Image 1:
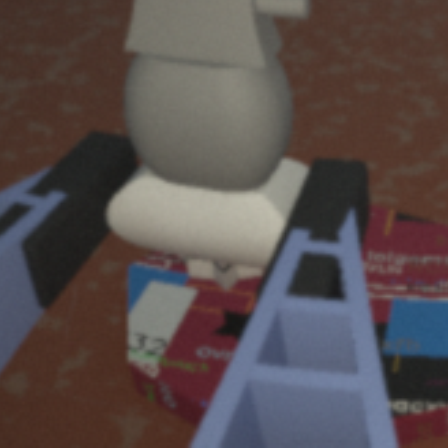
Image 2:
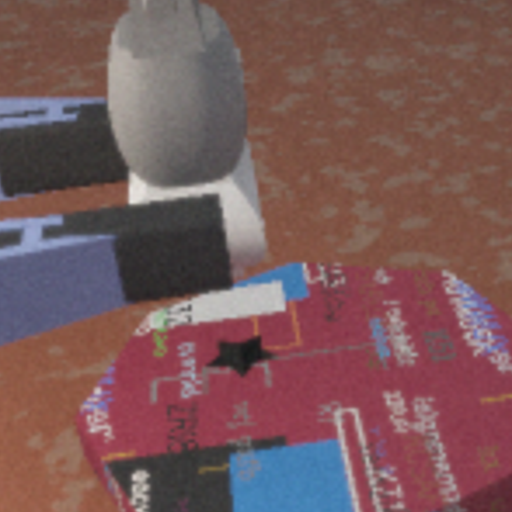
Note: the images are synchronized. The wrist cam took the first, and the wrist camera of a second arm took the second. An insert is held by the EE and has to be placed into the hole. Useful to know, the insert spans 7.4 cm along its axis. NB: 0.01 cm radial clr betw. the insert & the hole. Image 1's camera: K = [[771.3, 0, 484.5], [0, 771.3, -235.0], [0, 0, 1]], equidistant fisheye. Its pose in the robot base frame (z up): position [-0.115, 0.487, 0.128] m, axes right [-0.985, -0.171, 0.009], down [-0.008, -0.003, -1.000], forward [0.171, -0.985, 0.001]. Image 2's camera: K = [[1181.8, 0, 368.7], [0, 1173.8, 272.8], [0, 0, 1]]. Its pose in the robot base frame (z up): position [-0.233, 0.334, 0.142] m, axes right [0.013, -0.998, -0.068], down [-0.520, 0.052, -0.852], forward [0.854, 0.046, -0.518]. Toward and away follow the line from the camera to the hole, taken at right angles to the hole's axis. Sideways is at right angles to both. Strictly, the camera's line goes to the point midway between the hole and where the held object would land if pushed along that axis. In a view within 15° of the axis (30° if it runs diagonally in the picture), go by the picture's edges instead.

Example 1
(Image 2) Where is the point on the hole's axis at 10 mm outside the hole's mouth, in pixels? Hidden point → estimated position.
(234, 312)
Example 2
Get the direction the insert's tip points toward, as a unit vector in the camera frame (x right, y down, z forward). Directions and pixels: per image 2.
[0.06, 0.84, 0.53]
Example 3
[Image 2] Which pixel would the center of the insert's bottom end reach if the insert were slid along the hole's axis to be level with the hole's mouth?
(219, 357)
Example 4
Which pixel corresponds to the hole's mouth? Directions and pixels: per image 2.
(241, 354)
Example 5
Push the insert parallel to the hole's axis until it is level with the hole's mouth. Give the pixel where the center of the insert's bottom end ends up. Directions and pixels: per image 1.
(238, 337)
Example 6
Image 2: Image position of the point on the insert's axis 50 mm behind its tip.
(166, 20)
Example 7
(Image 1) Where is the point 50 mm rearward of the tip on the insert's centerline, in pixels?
(203, 42)
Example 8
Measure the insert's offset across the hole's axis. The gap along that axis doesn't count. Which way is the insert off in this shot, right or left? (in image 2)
It's off to the left.
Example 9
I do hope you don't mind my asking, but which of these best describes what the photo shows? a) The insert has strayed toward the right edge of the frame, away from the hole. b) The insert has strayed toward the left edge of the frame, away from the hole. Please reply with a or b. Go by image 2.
b
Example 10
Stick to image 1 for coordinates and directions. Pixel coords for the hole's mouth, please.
(244, 325)
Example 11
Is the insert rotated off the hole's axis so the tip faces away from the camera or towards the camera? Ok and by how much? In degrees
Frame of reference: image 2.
away, 1°
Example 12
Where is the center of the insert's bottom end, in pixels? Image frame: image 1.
(226, 269)
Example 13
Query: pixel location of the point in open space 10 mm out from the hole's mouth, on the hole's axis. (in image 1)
(238, 291)
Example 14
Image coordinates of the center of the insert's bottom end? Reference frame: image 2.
(205, 274)
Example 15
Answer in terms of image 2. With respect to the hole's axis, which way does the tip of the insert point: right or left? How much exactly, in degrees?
left, 1°
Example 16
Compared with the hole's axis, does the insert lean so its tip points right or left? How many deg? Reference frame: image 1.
left, 1°
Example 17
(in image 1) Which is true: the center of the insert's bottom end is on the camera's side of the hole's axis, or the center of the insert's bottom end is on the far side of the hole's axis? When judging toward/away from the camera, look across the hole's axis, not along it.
camera's side
